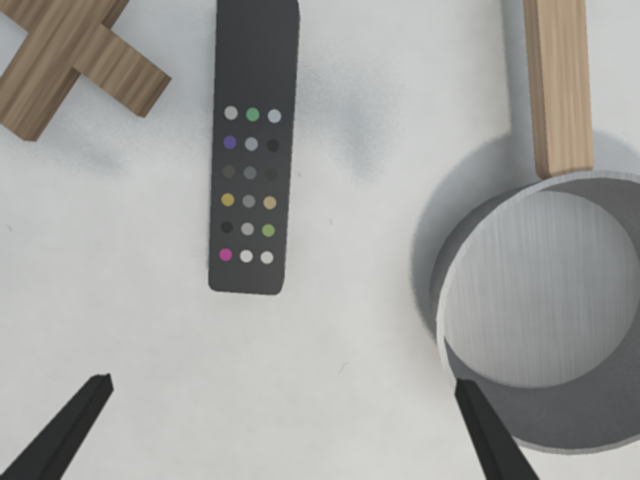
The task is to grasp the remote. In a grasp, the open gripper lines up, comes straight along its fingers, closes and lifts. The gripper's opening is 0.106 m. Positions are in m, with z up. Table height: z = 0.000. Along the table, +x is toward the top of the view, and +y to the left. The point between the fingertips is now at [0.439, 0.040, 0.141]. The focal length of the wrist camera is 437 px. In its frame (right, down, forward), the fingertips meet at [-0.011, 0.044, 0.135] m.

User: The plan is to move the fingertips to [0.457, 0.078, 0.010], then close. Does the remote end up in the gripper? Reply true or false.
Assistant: true

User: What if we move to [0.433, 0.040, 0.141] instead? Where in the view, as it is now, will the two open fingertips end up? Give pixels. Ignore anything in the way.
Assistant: [114, 396] and [454, 401]

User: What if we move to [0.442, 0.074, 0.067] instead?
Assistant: [114, 299] and [337, 302]
